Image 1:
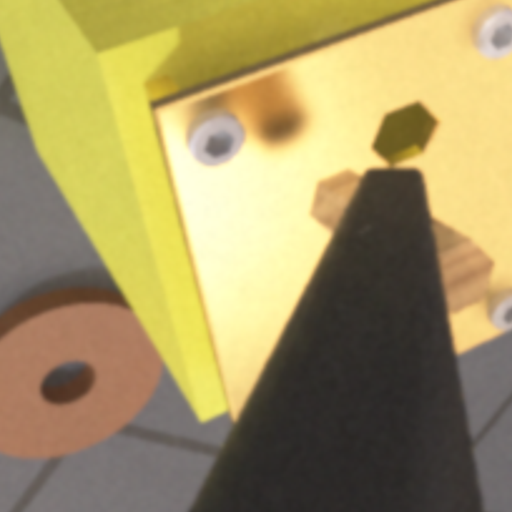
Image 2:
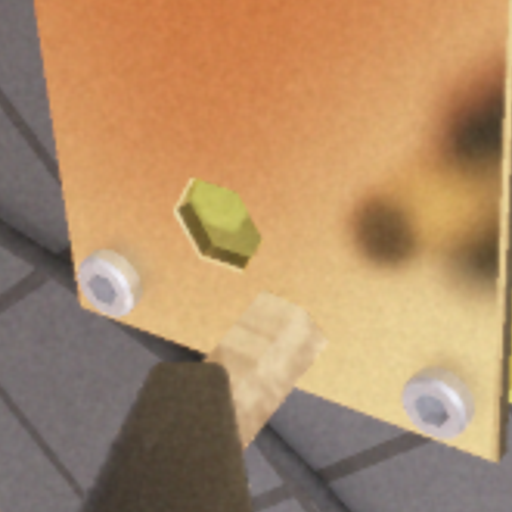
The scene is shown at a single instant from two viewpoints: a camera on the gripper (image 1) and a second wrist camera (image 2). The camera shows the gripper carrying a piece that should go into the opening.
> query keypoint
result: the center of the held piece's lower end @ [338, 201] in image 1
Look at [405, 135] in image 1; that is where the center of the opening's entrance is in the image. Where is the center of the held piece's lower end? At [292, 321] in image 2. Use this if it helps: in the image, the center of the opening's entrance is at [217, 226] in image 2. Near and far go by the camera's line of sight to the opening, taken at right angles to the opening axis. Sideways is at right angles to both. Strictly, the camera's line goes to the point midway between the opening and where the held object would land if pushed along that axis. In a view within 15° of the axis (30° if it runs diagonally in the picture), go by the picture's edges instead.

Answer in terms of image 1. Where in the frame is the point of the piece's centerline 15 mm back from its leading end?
[403, 241]
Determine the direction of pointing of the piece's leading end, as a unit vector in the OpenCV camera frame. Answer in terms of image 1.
[-0.56, -0.32, 0.77]
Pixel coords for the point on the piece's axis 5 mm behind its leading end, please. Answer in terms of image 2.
[258, 363]
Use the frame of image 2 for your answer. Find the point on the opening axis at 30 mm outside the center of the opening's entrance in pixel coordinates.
[1, 408]
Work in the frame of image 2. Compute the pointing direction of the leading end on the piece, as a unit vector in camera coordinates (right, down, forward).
[0.56, -0.73, 0.39]
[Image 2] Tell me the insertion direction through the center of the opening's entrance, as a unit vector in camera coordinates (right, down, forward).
[0.53, -0.57, 0.63]
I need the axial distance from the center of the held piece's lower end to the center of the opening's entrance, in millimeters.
7.5
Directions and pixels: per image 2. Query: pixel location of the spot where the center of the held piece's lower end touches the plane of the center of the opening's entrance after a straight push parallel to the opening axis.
[339, 276]
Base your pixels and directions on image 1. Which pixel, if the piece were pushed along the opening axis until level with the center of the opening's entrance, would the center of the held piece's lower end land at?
[309, 166]
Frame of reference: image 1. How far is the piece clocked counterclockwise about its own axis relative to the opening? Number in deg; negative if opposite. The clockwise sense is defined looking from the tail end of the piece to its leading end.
-2
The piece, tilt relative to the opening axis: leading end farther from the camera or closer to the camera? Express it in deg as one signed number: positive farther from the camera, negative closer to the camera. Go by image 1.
13
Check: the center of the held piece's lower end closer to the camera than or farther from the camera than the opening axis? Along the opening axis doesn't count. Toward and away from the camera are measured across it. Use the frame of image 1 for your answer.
Closer
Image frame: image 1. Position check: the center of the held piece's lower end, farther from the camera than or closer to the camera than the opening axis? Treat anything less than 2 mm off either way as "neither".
Closer
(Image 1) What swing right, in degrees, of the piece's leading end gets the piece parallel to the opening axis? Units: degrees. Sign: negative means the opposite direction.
10
